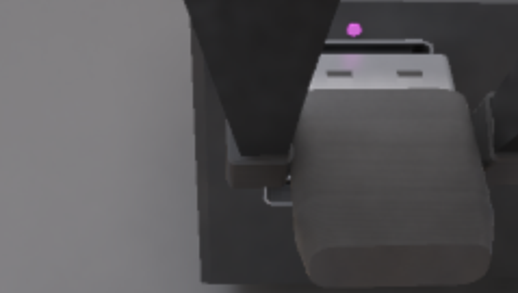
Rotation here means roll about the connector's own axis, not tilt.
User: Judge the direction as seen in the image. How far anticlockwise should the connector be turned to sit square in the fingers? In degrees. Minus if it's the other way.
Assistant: 0
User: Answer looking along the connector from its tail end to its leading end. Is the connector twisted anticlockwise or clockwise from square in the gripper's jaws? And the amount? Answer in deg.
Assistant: 0°
